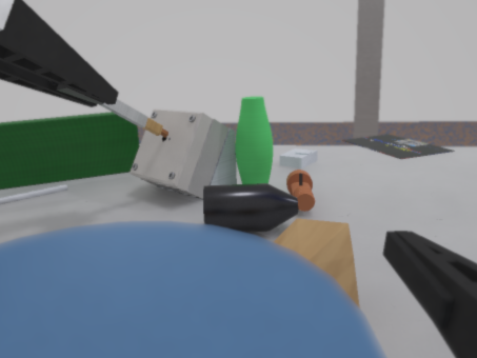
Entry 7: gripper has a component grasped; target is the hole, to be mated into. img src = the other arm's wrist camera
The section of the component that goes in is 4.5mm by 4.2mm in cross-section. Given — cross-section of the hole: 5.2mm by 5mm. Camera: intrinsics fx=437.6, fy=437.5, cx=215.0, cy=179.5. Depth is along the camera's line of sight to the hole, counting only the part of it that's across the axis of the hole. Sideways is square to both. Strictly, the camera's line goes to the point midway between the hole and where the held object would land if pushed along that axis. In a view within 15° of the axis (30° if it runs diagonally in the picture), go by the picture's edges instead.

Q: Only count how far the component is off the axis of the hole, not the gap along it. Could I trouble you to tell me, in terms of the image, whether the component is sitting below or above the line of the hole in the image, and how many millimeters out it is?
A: Above, 2.8 mm
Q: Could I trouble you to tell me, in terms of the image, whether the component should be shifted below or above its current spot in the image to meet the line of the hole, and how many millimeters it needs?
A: Below, 2.8 mm
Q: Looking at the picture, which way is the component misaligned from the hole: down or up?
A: Up
